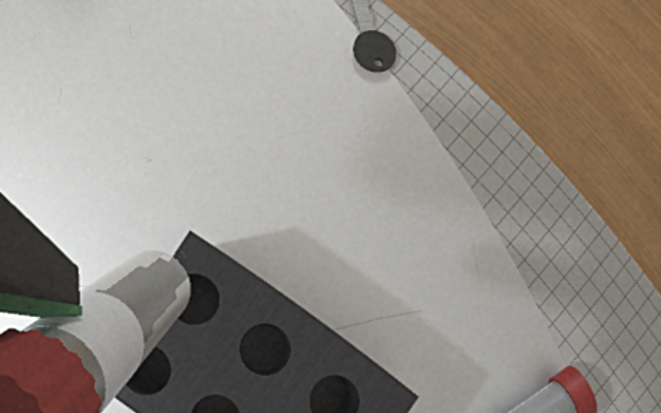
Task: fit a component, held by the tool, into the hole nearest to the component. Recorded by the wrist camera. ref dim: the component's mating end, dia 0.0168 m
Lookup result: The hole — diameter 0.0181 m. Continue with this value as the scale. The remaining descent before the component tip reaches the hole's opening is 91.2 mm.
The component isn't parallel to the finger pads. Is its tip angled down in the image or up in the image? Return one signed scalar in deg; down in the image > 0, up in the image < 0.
-21

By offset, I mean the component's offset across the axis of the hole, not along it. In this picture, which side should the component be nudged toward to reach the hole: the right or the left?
It should be nudged toward the right.

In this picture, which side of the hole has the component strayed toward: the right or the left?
It has strayed toward the left.

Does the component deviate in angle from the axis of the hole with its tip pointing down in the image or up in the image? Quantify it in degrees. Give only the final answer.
16° up

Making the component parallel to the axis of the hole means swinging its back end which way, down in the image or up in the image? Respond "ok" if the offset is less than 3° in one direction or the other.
up

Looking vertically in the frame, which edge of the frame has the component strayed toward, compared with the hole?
The bottom edge
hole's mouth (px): x=194, y=299
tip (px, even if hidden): x=154, y=286
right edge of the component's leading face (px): x=187, y=287
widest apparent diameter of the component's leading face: 68 px
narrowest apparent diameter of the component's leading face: 63 px
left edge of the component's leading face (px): x=121, y=285
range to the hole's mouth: 24.9 cm
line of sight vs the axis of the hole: 5°
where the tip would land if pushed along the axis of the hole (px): x=187, y=304
